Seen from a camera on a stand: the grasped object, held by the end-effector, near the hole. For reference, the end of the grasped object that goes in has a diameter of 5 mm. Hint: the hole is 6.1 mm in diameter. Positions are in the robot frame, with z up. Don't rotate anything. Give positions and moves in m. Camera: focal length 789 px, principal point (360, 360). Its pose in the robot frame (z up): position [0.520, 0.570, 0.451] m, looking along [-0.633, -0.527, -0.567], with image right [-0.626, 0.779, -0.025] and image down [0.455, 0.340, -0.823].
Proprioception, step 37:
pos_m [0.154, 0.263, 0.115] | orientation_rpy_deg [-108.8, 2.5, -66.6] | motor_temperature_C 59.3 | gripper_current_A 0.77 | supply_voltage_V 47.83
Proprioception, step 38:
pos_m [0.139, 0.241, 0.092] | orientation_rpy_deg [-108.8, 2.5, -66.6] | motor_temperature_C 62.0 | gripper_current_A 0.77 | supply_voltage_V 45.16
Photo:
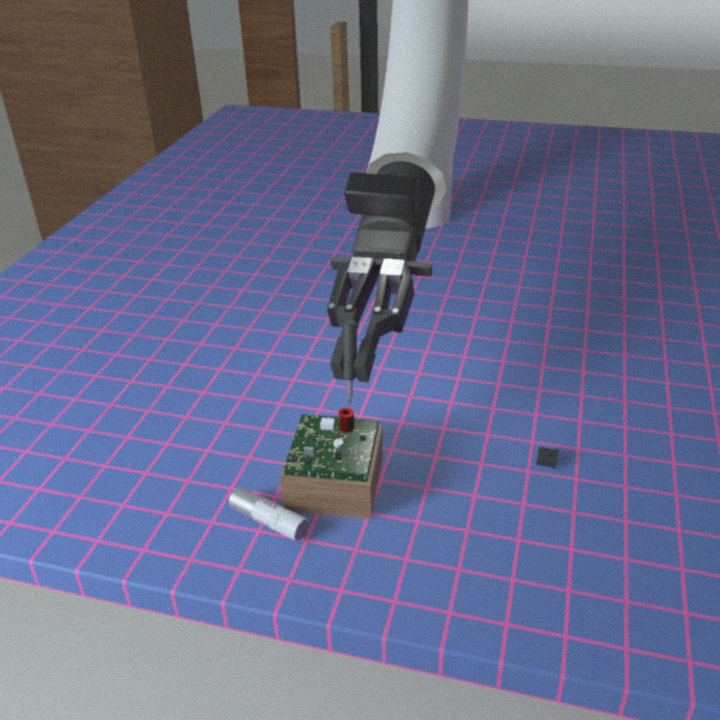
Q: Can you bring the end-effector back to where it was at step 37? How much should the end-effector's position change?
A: [0.015, 0.022, 0.023]

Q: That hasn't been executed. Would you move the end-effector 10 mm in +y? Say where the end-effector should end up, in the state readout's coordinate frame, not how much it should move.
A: [0.139, 0.251, 0.092]
